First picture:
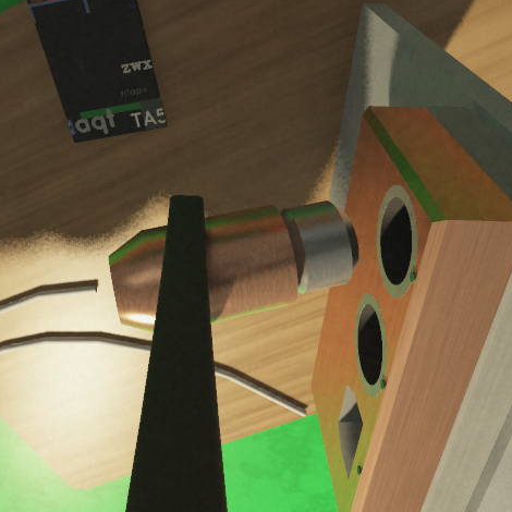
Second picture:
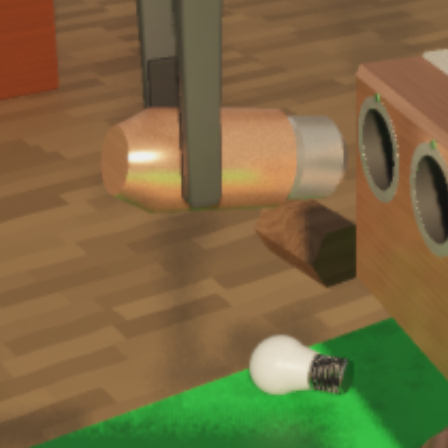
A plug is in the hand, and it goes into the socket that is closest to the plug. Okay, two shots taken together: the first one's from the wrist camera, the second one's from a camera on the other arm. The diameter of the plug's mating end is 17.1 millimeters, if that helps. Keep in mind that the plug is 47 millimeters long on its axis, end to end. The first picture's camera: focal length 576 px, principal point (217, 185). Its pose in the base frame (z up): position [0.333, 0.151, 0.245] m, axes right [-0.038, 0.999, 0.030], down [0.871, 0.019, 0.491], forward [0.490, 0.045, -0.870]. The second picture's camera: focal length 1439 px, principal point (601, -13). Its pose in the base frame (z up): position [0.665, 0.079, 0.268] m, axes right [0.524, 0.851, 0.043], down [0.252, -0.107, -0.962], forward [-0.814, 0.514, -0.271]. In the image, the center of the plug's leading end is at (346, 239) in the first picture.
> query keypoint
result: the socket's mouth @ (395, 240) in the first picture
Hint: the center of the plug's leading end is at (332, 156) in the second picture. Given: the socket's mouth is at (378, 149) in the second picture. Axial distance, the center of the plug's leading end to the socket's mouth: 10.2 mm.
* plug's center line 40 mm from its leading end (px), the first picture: (150, 281)
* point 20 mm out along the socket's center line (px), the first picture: (297, 238)
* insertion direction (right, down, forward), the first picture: [1.00, 0.03, 0.05]
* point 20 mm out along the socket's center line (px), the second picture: (287, 164)
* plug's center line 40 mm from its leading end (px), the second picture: (149, 159)
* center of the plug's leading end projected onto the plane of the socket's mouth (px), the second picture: (378, 149)
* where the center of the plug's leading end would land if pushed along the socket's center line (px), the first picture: (395, 240)
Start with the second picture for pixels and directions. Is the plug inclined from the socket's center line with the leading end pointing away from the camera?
yes
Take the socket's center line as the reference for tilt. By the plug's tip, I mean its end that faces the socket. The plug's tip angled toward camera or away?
away
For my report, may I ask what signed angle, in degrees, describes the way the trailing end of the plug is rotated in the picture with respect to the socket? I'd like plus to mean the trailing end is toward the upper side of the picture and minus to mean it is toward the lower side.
+8°
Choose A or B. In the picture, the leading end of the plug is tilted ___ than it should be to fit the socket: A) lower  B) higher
A
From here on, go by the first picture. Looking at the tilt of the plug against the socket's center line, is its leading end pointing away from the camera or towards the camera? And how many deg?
away, 5°
